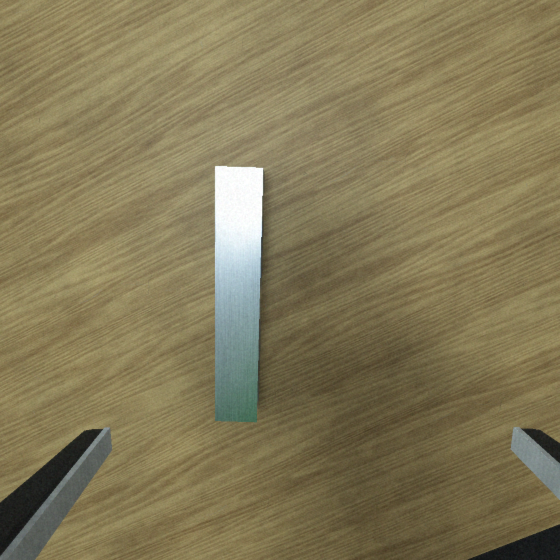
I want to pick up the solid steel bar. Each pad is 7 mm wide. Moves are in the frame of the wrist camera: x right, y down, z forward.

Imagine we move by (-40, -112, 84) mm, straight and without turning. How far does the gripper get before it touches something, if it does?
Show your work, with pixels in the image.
Path of the gripper's tip: (311, 437) to (216, 140)
Height above the table: 171 mm to 68 mm
Nothing is in the way.
Answer: All the way
